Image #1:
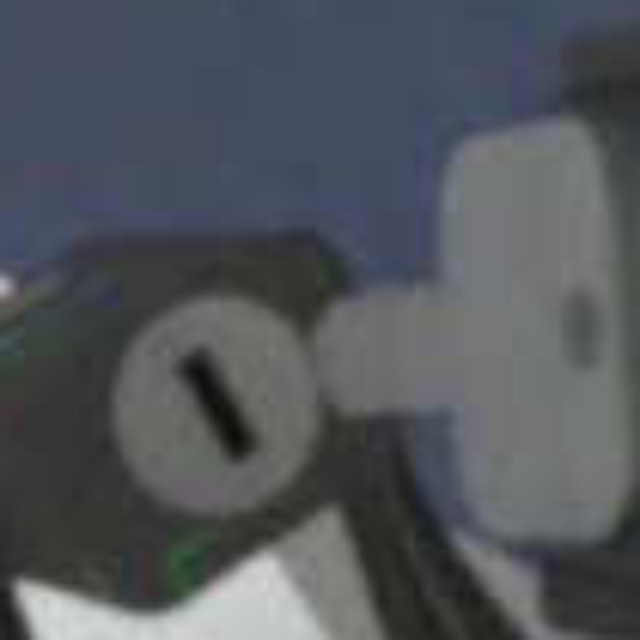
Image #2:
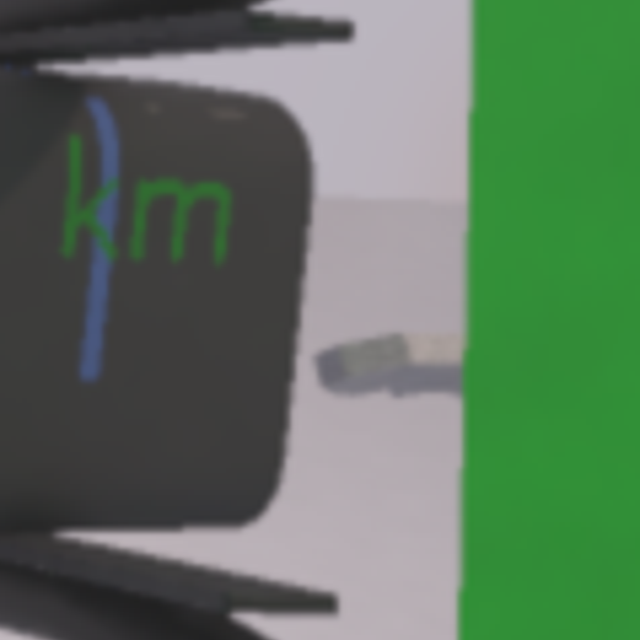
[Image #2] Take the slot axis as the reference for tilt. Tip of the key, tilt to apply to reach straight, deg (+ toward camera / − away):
-4°
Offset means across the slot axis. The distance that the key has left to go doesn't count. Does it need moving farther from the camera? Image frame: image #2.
No.
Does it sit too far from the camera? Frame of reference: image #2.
Yes.
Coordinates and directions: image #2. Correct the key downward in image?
No
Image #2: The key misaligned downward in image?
Yes
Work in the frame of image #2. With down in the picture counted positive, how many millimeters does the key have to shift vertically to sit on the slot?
-3 mm
